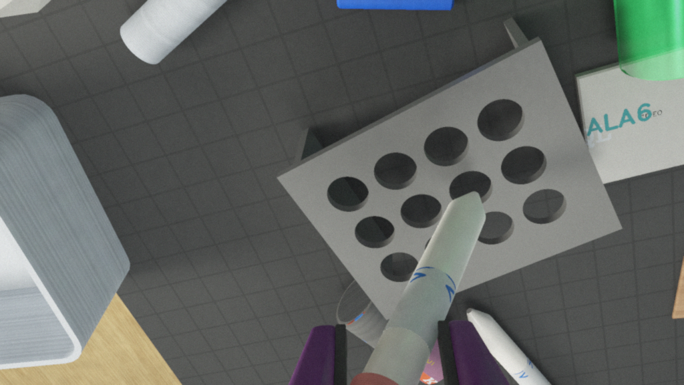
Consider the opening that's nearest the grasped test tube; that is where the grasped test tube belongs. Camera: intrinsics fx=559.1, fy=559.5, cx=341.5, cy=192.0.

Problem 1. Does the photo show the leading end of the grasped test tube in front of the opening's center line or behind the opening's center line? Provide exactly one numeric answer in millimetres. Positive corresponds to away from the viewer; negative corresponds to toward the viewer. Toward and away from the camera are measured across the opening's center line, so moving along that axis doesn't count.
-2.8
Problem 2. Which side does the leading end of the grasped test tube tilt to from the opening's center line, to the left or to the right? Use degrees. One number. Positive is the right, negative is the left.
21
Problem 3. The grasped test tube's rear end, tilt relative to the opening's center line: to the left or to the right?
Left
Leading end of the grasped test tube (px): [474, 195]
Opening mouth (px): [470, 189]
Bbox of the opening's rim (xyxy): [449, 171, 492, 207]
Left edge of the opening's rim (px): [449, 194]
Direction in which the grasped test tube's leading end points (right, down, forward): [0.42, -0.53, 0.74]
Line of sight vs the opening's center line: 34°
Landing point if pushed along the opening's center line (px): [471, 181]
